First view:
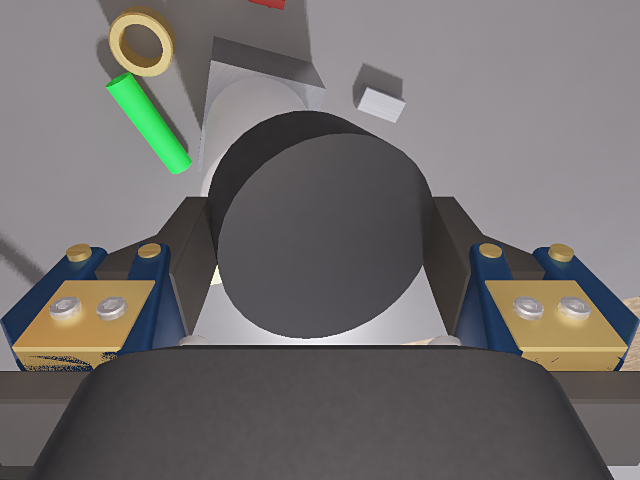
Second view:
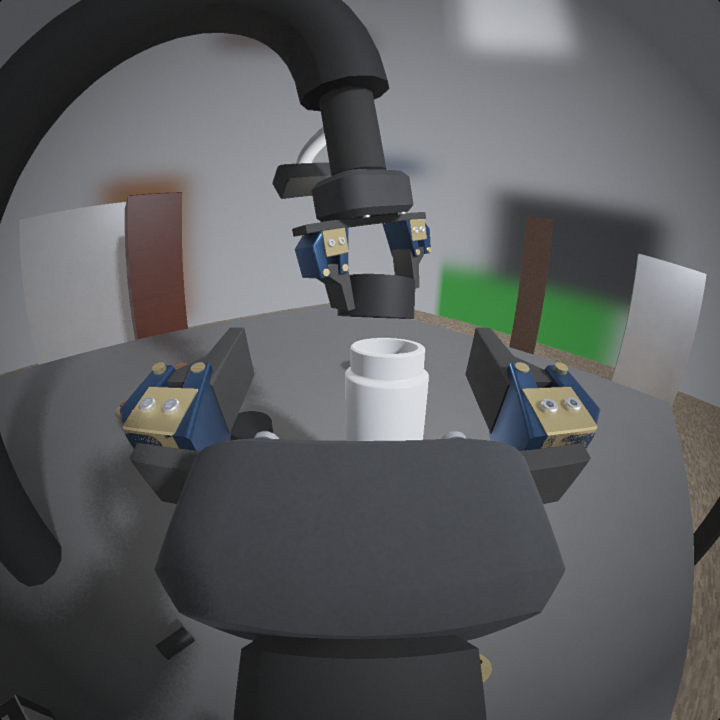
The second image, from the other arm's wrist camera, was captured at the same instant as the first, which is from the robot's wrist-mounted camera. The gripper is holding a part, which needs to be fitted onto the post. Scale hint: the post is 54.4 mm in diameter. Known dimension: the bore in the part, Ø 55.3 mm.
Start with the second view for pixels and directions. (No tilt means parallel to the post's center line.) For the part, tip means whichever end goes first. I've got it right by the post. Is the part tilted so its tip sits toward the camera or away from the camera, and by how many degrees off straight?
Tip toward the camera, 10°
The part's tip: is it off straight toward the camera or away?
Toward, by 10°.
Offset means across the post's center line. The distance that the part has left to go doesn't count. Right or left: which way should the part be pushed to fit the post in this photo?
It should be pushed to the right.
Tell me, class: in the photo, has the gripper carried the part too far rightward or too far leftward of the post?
It has carried it too far leftward.
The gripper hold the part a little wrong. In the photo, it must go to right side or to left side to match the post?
Right side
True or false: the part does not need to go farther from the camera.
True
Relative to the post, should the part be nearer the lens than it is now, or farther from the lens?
Nearer
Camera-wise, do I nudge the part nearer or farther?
nearer
